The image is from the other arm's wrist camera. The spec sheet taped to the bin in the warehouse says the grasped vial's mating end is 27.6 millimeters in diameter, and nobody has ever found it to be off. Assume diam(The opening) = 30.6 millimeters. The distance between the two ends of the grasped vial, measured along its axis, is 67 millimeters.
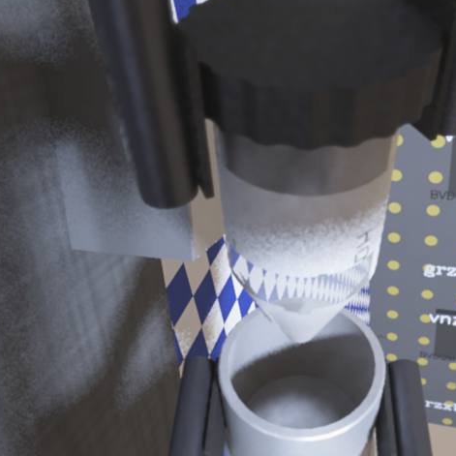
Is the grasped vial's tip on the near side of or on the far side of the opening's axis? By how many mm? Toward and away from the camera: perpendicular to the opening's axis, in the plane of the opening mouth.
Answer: Far side, 7.1 mm

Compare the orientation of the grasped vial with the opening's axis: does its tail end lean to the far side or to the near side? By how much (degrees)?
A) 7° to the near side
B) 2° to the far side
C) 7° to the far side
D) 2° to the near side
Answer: D

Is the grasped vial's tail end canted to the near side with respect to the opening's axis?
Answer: Yes

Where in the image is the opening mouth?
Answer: (301,359)

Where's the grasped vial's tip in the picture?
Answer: (299,329)

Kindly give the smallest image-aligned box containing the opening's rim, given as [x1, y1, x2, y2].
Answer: [228, 303, 375, 428]

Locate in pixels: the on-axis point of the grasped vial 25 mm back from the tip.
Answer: (302,248)

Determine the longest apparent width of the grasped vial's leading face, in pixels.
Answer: 32 px

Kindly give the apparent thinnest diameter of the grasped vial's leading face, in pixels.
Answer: 26 px

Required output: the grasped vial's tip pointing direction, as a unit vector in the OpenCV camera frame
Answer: [-0.02, 0.73, 0.68]

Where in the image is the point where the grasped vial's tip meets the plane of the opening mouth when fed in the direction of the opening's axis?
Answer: (299,331)

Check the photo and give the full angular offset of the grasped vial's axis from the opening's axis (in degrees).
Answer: 2°
